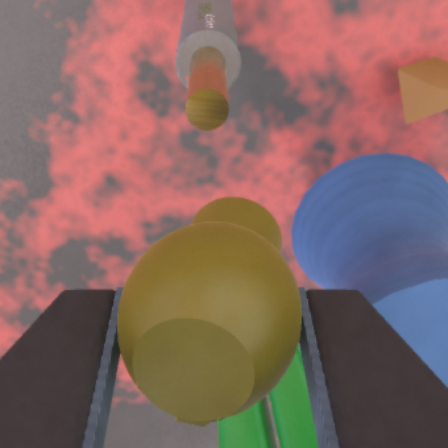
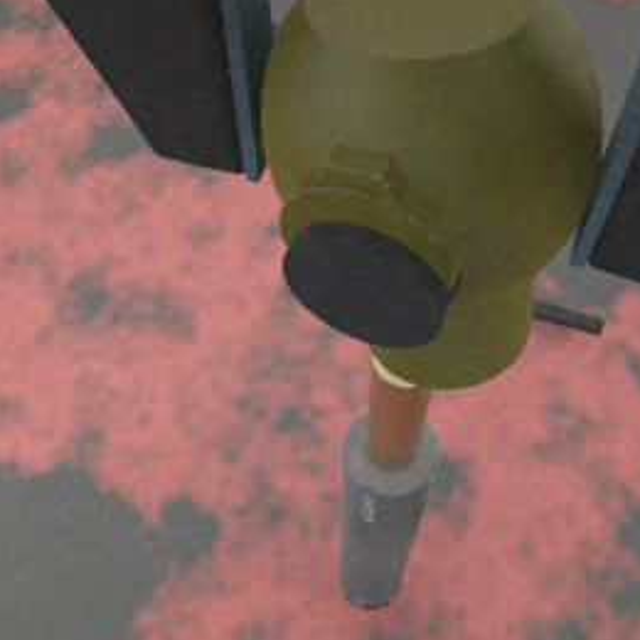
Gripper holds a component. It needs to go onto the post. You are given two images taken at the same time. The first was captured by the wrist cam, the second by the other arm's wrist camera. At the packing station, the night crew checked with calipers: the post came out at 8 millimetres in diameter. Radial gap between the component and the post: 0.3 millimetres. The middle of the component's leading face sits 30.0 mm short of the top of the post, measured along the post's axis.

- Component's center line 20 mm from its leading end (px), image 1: (213, 306)
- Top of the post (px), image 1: (207, 109)

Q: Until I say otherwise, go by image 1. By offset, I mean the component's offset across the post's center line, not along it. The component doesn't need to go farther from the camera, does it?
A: No, it doesn't.

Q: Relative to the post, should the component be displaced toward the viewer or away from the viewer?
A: Toward the viewer

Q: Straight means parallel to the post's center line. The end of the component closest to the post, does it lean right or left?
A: It leans right.

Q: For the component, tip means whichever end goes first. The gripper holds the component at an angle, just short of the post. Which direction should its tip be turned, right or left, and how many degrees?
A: Left, 9.5 degrees

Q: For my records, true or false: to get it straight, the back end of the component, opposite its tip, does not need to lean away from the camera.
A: False
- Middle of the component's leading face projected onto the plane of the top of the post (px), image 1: (230, 162)
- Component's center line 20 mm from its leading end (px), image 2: (435, 153)
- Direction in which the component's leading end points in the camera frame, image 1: [0.17, -0.43, 0.89]
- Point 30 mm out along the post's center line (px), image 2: (428, 213)
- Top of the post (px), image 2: (406, 357)
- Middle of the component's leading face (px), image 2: (447, 320)
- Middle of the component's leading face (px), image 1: (235, 240)
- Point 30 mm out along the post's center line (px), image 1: (206, 177)
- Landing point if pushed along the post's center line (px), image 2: (418, 444)

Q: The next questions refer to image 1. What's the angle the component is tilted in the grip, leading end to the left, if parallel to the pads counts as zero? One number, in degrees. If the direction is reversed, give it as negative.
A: -9.7
